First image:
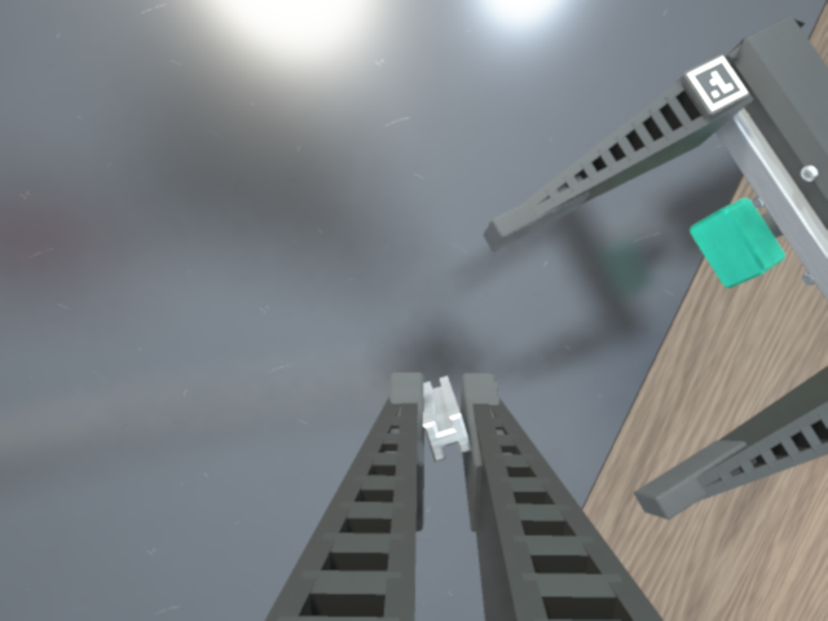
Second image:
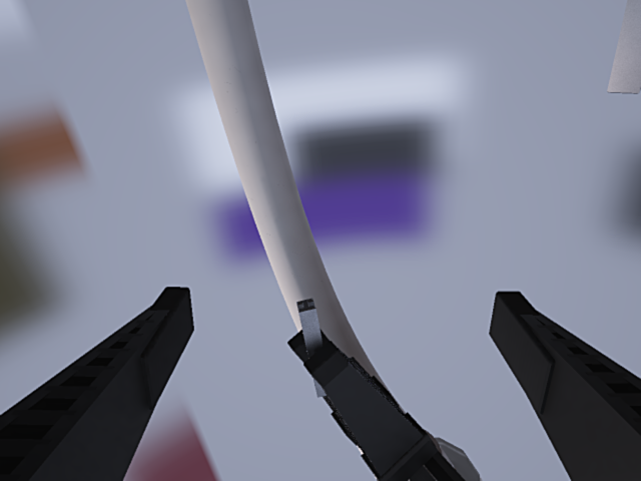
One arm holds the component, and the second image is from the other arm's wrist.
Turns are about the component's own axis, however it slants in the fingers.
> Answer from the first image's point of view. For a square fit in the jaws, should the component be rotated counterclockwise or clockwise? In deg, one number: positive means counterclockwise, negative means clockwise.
-18
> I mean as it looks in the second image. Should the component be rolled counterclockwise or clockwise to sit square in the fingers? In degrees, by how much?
Counterclockwise, 18°
